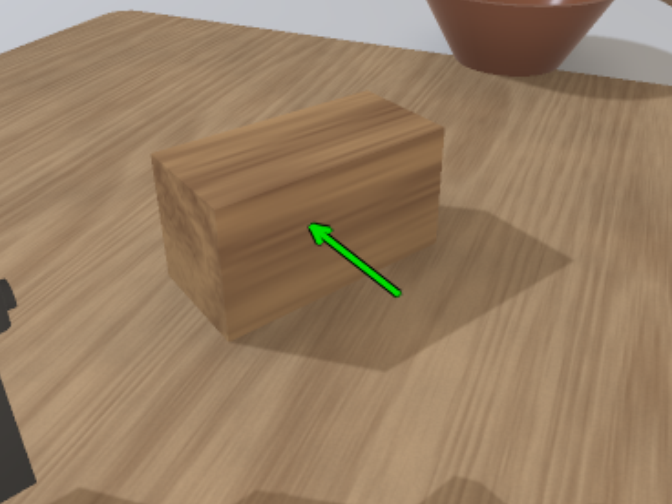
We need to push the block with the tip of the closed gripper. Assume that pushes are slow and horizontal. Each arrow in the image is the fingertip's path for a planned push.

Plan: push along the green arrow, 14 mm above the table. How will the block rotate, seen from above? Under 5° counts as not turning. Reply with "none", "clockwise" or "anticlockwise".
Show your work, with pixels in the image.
The push goes from [397, 293] to [312, 227].
In the image, it goes mostly left.
The center of mass is at [305, 202]. Projected to the push's height, it's at [306, 221].
The push's line passes through the center of mass.
Pushing left, through the center of mass, slides it with almost no turn.
Answer: none
